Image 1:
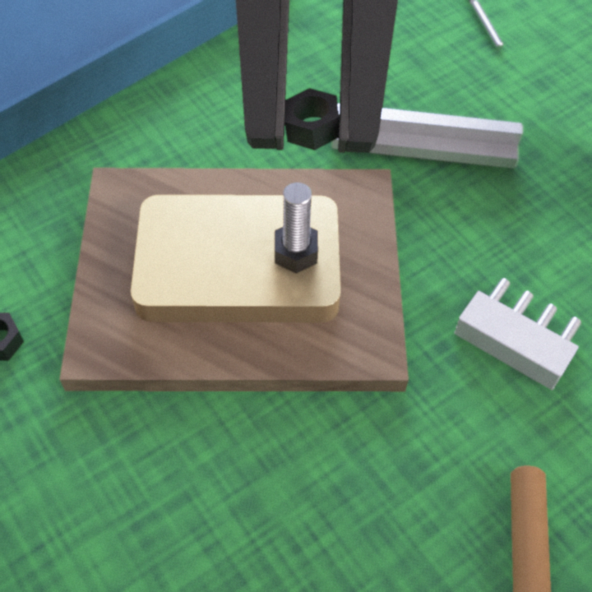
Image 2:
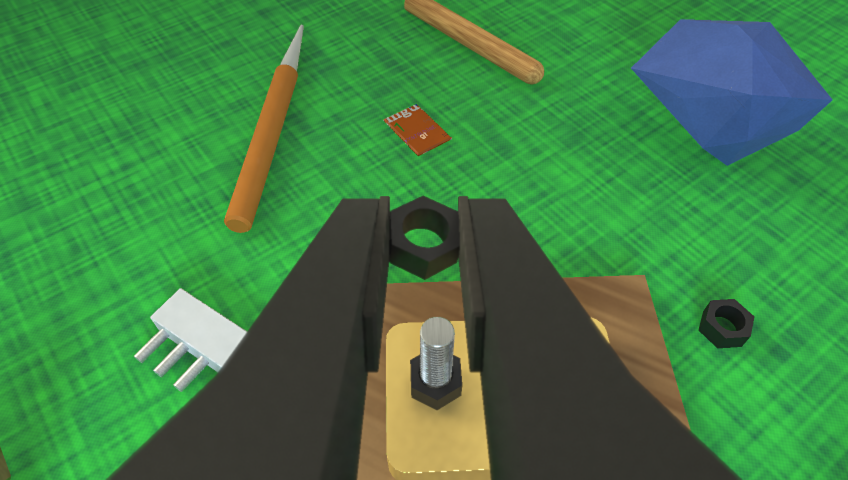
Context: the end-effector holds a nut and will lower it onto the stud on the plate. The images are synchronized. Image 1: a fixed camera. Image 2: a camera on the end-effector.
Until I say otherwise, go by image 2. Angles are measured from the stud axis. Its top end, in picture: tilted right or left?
right

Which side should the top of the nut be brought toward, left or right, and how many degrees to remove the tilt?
Left, 6°

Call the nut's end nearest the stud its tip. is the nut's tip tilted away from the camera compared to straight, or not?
yes

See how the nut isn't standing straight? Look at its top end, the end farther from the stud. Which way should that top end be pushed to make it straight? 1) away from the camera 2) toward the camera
1

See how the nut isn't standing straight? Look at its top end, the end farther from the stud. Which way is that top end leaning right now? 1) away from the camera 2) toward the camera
2

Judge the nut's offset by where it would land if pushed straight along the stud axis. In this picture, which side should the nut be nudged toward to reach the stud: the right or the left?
It should be nudged toward the right.

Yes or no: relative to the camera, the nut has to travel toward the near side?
Yes
